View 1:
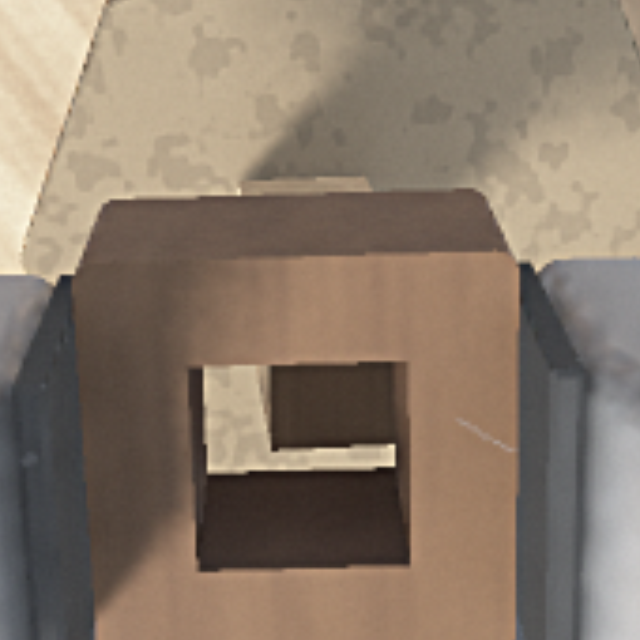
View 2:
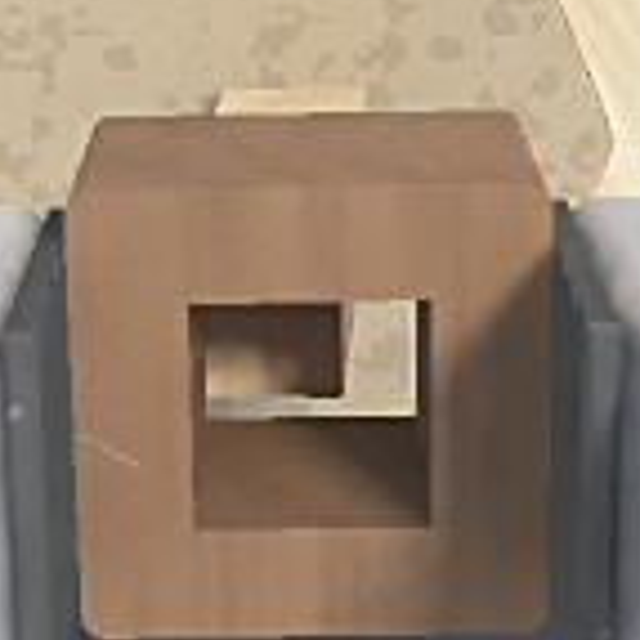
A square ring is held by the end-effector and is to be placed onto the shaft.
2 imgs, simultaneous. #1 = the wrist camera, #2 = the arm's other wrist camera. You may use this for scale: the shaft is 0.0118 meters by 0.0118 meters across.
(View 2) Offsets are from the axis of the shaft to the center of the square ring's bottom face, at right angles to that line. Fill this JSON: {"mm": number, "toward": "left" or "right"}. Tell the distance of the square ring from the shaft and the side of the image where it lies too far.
{"mm": 3.7, "toward": "right"}

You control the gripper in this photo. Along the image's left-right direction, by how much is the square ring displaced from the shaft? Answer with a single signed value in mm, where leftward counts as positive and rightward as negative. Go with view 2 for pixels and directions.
-3.7 mm

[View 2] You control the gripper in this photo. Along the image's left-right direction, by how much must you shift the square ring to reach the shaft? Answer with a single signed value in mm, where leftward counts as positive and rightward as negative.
+3.7 mm

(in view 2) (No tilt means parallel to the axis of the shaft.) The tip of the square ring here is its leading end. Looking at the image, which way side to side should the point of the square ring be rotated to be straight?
Right

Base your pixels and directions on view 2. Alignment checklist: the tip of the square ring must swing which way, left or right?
right

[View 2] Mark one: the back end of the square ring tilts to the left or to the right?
right

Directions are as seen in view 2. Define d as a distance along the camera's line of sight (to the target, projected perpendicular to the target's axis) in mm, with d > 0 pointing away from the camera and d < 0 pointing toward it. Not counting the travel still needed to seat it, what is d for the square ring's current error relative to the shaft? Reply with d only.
-1.0

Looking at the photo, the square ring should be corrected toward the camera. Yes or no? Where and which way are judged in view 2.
No

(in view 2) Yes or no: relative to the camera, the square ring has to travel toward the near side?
No
